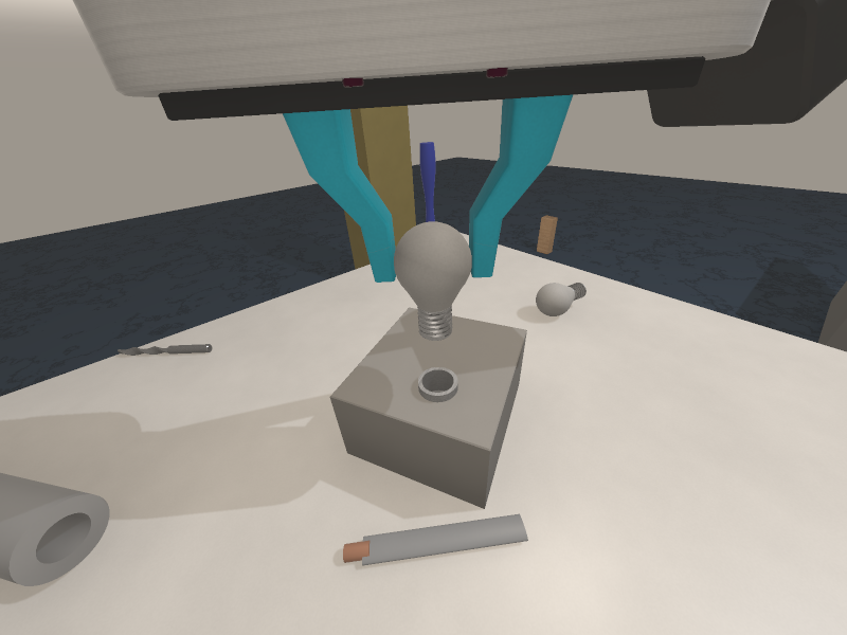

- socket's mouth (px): (437, 380)
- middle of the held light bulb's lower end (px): (435, 331)
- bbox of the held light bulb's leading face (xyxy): [419, 322, 451, 341]
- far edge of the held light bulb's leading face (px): (435, 322)
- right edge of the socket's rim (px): (453, 380)
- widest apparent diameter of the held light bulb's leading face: 32 px
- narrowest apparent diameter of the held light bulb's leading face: 19 px
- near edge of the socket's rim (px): (438, 392)
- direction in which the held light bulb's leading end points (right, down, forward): [0.05, 0.83, 0.55]
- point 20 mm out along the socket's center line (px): (436, 346)
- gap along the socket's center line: 28.2 mm
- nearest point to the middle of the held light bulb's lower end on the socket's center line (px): (435, 331)
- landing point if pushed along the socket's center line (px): (437, 380)
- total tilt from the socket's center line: 0 degrees
